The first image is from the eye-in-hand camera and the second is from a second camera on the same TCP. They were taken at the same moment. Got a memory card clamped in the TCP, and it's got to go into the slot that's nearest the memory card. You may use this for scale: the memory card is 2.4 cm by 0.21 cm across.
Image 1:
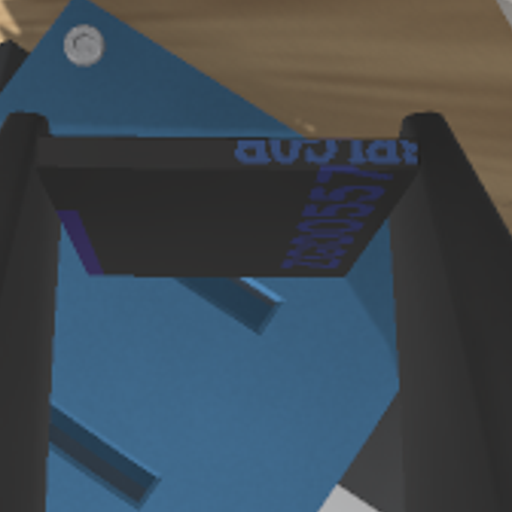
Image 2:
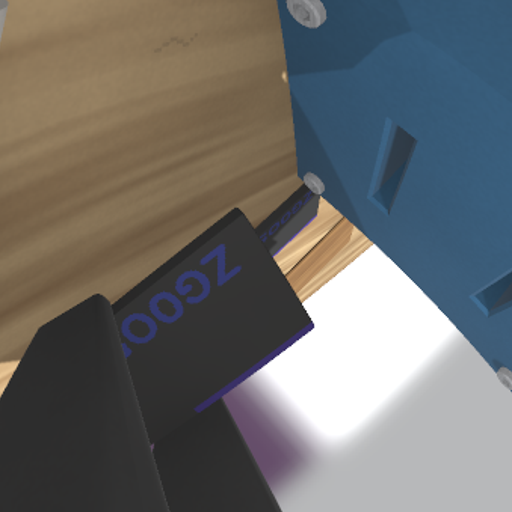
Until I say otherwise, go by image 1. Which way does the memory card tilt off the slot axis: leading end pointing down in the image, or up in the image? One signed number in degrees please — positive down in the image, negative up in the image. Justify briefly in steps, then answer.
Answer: Leading end at (216, 267)
30 mm back along its center line: (227, 163)
If it were straight, that would be at (205, 215)
The difference has a component of 53.6 px up in the image
At about 15.59 px/mm, that's 53.6 / 15.59 = 3.4 mm
Its rear end leans asin(3.4 / 30) = 7° that way, so its leading end points down in the image
=> +7

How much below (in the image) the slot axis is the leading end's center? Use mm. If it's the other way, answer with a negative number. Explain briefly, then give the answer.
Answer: Leading end at (216, 267), slot at (177, 255)
Gap along the axis ≈ 24.5 mm
Pushed straight in, it lands at (221, 289)
Its miss has a component of 33.4 px down in the image
Scale that way ≈ 8.26 px/mm
Offset = 33.4 / 8.26 = 4.0 mm
=> +4.0

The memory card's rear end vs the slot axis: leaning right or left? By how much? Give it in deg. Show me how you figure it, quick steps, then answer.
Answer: Leading end at (216, 267)
30 mm back along its center line: (227, 163)
If it were straight, that would be at (205, 215)
The difference has a component of 22.6 px right
At about 15.92 px/mm, that's 22.6 / 15.92 = 1.4 mm
Its rear end leans asin(1.4 / 30) = 3° that way, so its leading end points left
=> right, 3 degrees

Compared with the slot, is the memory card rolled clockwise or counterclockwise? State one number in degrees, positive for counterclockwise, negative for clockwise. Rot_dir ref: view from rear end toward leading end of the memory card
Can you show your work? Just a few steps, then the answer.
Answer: Across its leading end, its midline runs from (88, 265) to (344, 266)
Matched to the slot, that would run from (112, 197) to (325, 336)
So it's rolled about 34° counterclockwise
=> +34
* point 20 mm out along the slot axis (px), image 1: (164, 231)
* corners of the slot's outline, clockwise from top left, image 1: (100, 183), (276, 301), (258, 328), (82, 209)
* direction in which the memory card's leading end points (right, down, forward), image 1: [-0.03, 0.43, 0.90]
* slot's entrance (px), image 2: (388, 174)
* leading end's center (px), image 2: (281, 272)
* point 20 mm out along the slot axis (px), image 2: (303, 261)
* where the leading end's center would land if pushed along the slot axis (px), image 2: (396, 155)

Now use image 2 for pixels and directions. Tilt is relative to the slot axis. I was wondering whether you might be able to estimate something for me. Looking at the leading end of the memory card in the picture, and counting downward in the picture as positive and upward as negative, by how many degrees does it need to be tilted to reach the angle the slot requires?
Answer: -7°

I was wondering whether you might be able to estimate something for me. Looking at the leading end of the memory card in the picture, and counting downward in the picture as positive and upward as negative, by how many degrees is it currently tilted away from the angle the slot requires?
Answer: +7°
